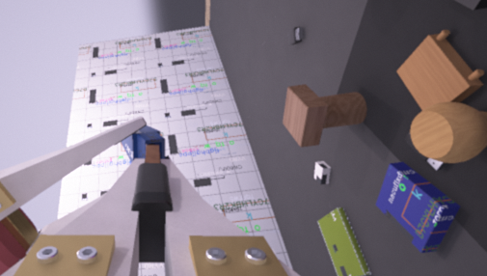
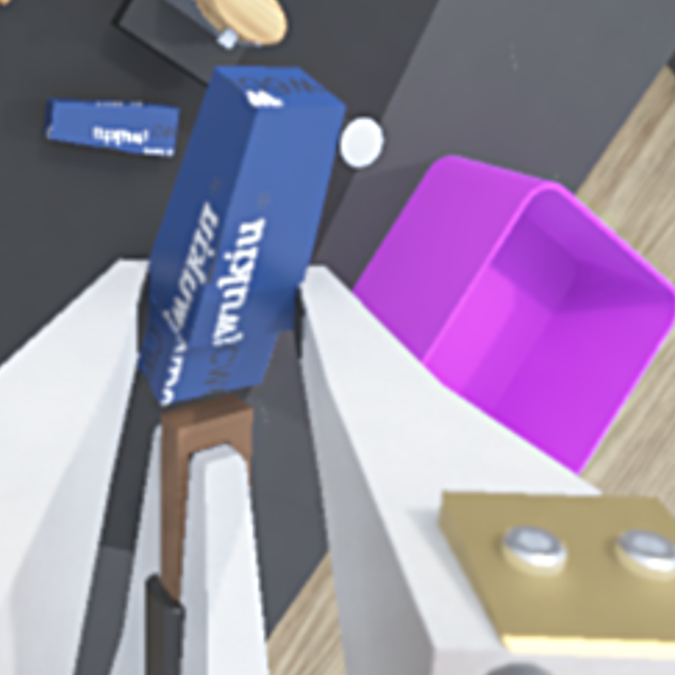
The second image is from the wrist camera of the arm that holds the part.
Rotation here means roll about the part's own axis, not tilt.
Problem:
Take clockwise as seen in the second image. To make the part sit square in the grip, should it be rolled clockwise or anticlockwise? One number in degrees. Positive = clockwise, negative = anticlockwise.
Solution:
30

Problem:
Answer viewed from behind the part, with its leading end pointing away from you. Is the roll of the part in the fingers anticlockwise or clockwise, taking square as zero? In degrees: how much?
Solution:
Anticlockwise, 30°

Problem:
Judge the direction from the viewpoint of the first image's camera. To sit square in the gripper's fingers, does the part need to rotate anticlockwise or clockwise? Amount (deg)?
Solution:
Anticlockwise, 30°

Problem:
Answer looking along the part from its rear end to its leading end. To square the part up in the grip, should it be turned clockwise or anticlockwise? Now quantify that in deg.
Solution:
Clockwise, 30°

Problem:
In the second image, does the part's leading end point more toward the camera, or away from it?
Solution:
Away
